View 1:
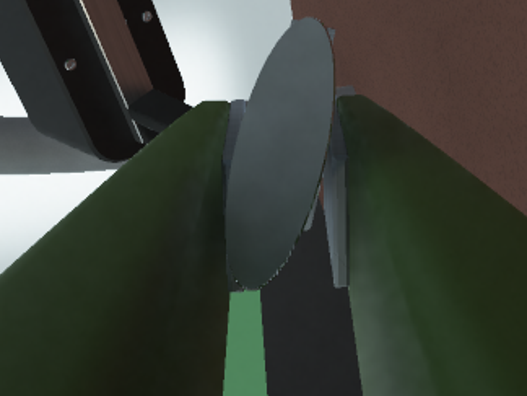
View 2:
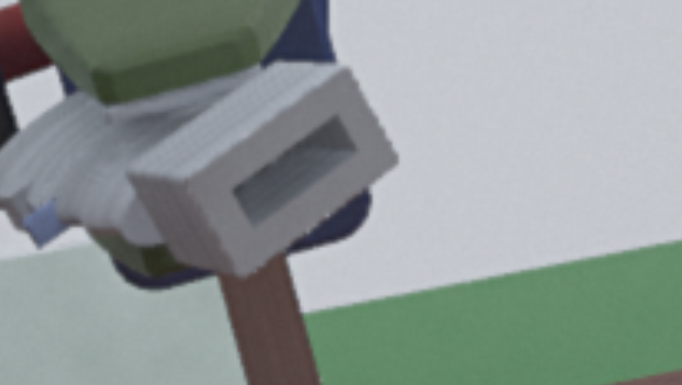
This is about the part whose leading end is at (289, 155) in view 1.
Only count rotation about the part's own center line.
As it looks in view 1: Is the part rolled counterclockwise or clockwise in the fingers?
Clockwise
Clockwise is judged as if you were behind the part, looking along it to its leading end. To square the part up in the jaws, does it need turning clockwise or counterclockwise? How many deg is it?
Counterclockwise, 16°
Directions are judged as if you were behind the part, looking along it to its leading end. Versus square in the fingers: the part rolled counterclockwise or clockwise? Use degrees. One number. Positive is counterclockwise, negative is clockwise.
-16
